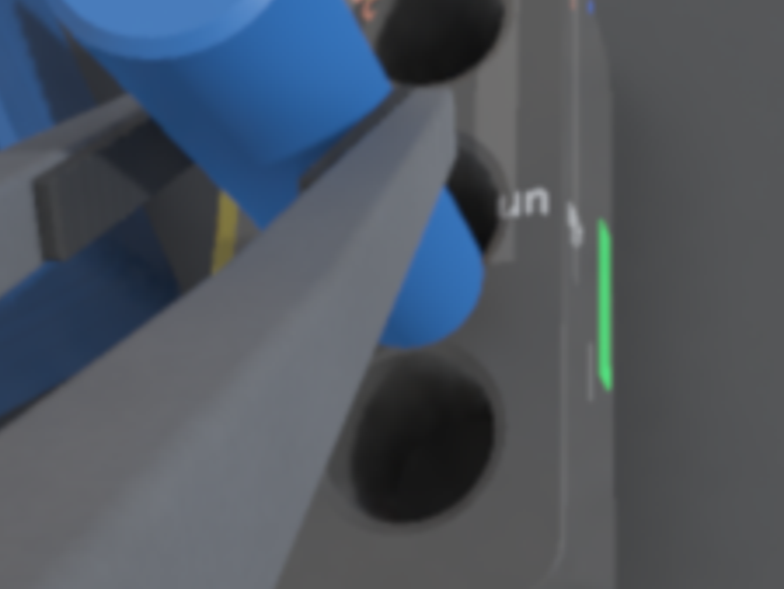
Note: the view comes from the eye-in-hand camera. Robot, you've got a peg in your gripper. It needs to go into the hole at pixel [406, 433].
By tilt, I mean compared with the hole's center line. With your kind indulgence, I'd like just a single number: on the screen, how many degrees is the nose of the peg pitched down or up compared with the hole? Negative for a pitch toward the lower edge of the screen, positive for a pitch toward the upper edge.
+3°

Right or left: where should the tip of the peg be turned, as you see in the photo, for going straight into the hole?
right

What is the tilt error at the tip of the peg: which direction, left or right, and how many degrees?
Left, 2°

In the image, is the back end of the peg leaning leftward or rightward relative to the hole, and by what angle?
Rightward, 2°

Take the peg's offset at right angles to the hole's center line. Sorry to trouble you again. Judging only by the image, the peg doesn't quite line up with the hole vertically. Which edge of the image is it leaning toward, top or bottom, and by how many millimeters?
Top, 19.1 mm

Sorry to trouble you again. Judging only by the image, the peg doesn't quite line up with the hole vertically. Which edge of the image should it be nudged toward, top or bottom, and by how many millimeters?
Bottom, 19.1 mm

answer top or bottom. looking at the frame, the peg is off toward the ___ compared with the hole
top
